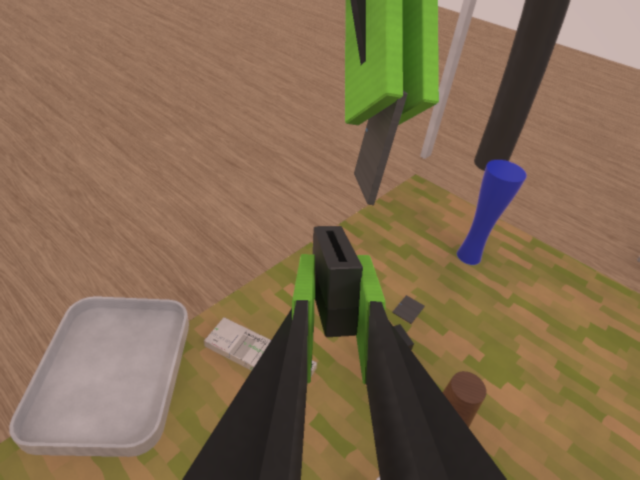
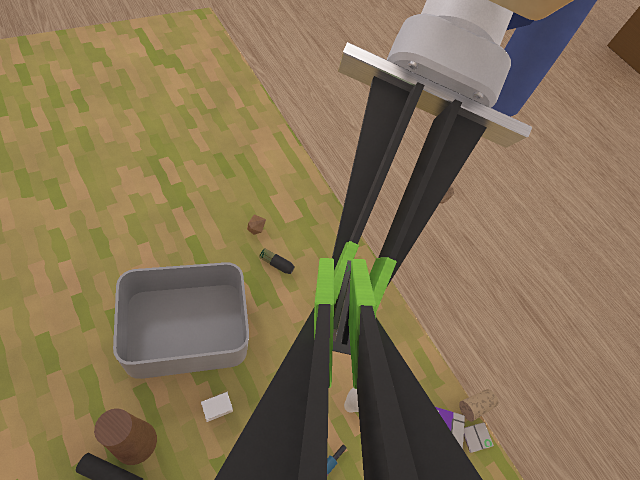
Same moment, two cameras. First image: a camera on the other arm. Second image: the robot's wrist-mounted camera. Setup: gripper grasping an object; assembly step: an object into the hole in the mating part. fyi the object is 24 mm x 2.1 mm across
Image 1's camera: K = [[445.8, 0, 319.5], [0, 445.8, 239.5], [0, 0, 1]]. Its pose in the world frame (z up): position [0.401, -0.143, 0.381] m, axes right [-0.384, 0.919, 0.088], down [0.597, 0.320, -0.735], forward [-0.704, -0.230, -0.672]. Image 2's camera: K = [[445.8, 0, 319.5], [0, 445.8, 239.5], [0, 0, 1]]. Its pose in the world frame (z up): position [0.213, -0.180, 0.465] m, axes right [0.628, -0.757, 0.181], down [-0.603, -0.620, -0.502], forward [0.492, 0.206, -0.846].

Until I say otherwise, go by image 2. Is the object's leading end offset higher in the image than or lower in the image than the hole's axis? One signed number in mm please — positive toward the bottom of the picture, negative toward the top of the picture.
-1
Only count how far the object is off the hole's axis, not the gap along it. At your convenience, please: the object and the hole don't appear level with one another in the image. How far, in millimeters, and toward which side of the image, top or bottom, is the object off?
Toward the top, 1 mm
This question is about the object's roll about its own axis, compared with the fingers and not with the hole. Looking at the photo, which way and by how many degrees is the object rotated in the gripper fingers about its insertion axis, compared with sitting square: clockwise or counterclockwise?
clockwise, 12°
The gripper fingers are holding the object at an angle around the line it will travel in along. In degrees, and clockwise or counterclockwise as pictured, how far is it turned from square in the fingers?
12 degrees, clockwise
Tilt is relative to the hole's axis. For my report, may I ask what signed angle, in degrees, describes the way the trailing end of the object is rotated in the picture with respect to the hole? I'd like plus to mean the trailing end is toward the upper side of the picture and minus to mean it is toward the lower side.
+8°
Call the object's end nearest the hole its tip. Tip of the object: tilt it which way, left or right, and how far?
8° to the left
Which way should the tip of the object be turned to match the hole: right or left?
Left
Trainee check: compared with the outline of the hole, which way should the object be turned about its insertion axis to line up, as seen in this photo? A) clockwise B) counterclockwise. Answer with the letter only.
B
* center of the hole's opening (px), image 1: [336, 244]
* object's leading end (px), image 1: [362, 188]
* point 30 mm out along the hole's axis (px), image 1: [341, 152]
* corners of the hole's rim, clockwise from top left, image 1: [325, 229], [333, 229], [347, 261], [339, 261]
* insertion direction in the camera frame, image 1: [-0.04, 0.91, 0.41]
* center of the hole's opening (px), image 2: [349, 316]
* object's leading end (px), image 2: [339, 311]
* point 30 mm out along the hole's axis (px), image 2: [364, 313]
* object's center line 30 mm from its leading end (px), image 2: [342, 295]
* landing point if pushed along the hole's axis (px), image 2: [332, 314]
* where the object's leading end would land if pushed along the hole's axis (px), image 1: [358, 243]
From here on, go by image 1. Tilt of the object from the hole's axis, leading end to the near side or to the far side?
far side
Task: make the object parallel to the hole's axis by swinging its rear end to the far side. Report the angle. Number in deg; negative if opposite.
4
